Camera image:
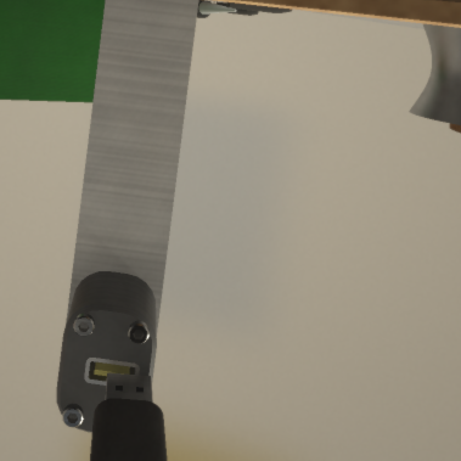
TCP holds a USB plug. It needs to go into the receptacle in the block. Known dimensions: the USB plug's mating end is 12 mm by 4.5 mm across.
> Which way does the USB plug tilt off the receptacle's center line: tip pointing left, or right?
left
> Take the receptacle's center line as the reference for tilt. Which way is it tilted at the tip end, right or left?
left
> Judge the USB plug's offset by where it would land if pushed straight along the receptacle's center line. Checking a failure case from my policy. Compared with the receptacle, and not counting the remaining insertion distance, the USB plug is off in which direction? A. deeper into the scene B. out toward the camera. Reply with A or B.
A
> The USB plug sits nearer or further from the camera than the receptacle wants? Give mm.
Further, 1.0 mm.
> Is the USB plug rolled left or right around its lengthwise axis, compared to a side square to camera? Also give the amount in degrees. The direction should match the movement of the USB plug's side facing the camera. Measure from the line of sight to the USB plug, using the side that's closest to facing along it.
right, 5°
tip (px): (128, 381)
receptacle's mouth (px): (111, 373)
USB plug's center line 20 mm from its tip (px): (128, 442)
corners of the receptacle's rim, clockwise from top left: (90, 360), (135, 367), (133, 385), (88, 378)
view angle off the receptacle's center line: 34°
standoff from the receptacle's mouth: 1.3 mm
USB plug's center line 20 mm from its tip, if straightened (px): (125, 440)
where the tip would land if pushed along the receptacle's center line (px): (128, 378)
